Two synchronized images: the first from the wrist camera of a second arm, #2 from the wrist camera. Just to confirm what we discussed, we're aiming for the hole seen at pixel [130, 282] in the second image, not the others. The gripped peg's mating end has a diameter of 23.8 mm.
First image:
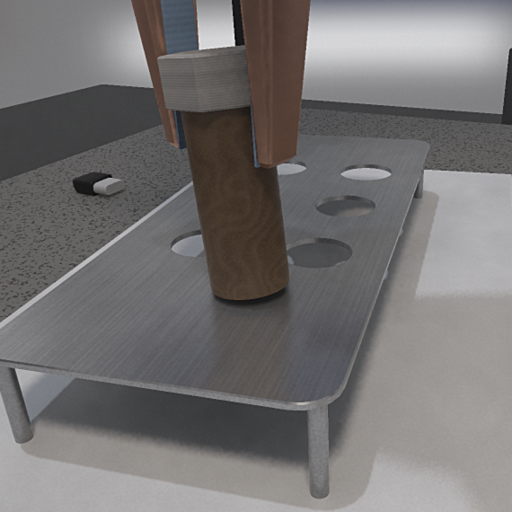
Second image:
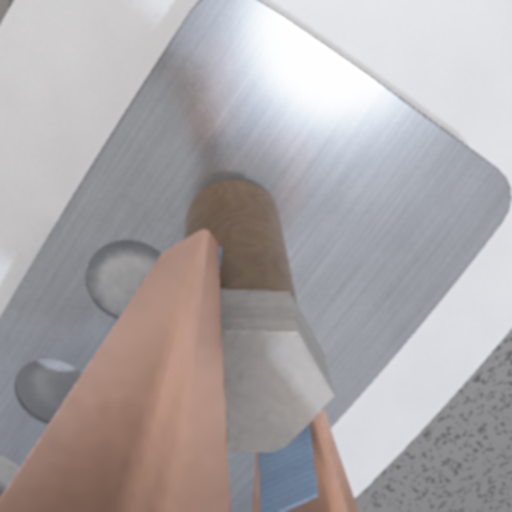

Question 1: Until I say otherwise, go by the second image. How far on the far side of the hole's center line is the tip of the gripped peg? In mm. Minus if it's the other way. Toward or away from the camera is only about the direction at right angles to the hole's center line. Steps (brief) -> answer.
The second image: tip at (232, 224), hole at (130, 282)
The first image: tip at (250, 282), hole at (316, 252)
Let g be the gap along the axis, d the offset away from the second image's camera, and s the offset to the right in the second image
s ≈ 22.5 mm
In the second image it looks -21.9 mm out along the axis: 0.46 g + 0.88 d - 0.11 s = -21.9
In the first image it looks -8.6 mm out along the axis: 0.91 g + 0.42 d - 0.04 s = -8.6
Solving: g = 2.3 mm, d = -23.3 mm
=> -23.3
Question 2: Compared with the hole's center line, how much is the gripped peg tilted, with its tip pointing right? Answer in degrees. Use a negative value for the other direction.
-3
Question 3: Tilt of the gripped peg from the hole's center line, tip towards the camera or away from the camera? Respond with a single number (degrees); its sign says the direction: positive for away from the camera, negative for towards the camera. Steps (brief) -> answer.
Tip at (232, 224)
50 mm back along its center line: (239, 341)
If it were straight, that would be at (228, 322)
The difference has a component of 16.4 px away from the camera
At about 4.66 px/mm, that's 16.4 / 4.66 = 3.5 mm
Its rear end leans asin(3.5 / 50) = 4° that way, so its tip points towards the camera
=> -4
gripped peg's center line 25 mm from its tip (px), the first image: (239, 202)
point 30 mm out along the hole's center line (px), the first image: (314, 166)
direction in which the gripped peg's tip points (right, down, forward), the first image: [0.09, 0.92, 0.38]
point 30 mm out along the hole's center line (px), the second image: (110, 339)
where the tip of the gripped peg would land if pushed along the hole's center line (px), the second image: (233, 221)
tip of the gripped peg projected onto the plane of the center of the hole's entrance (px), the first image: (251, 289)
